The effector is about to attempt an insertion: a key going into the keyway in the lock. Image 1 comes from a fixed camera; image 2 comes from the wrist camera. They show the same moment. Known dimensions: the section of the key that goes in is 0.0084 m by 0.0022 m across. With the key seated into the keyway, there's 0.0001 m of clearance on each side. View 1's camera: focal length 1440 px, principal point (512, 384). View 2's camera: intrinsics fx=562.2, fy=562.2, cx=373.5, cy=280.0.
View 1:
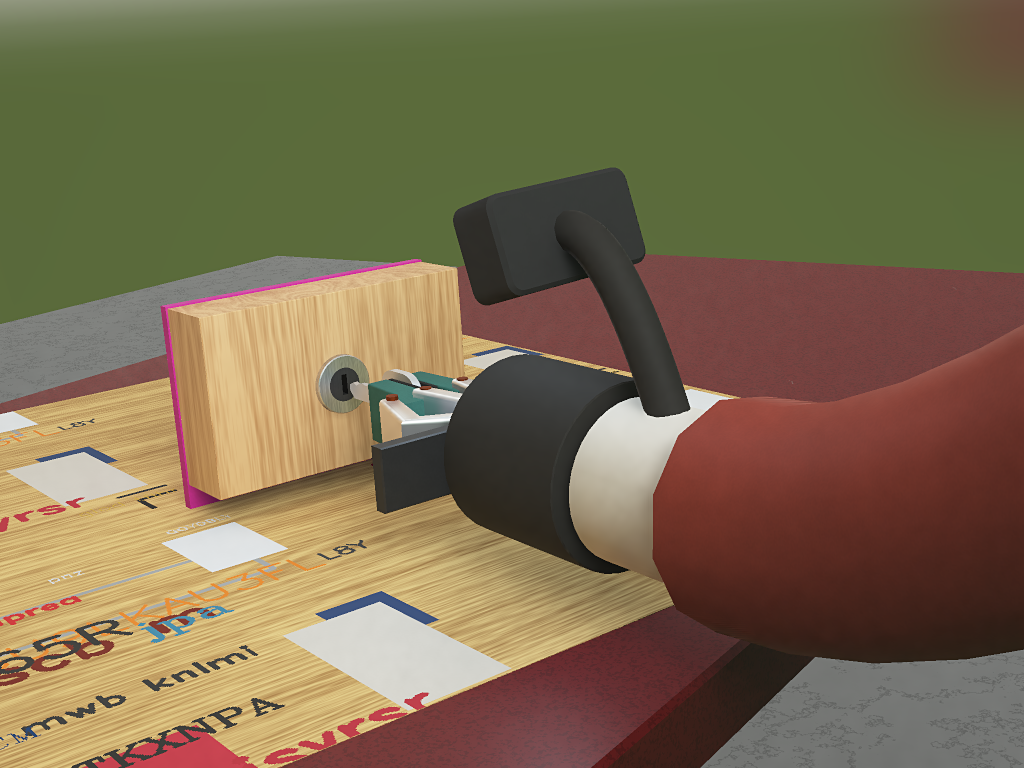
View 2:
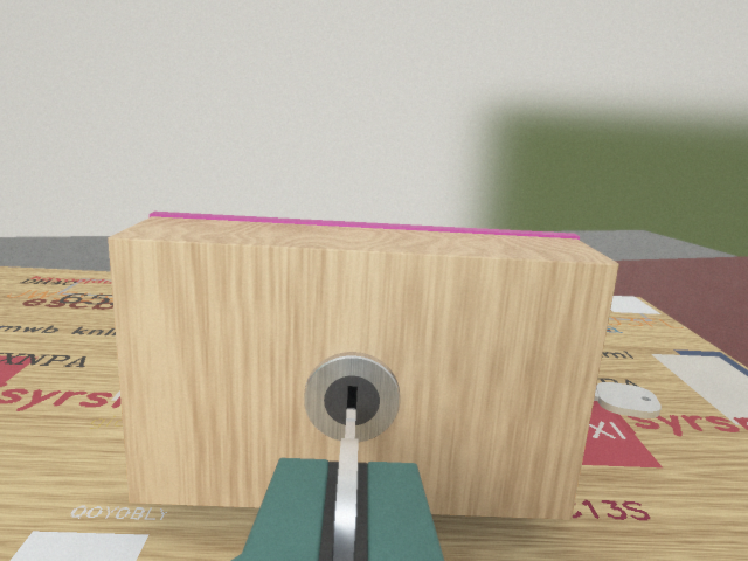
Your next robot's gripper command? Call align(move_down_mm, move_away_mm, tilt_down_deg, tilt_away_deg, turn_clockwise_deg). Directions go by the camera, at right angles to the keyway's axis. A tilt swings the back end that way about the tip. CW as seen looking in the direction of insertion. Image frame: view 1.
align(0.0, 0.0, 0, 0, 0)
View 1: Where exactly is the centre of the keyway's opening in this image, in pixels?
(344, 384)
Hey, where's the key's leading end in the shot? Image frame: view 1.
(352, 386)
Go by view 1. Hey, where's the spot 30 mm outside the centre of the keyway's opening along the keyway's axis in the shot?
(383, 396)
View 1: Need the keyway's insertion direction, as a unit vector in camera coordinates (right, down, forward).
[-0.61, -0.16, 0.77]
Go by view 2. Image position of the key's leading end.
(351, 413)
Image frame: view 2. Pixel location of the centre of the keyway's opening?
(351, 401)
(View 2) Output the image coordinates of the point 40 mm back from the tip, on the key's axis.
(345, 527)
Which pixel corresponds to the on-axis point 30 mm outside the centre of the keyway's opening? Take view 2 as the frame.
(348, 472)
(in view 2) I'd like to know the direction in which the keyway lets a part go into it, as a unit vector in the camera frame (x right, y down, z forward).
[-0.01, -0.28, 0.96]
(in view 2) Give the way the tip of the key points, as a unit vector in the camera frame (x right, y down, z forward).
[-0.01, -0.28, 0.96]
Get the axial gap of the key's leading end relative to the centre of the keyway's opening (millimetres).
6.1 mm
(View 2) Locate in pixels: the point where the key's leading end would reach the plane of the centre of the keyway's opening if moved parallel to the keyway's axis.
(351, 401)
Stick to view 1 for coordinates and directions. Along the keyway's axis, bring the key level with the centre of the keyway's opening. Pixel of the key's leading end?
(344, 384)
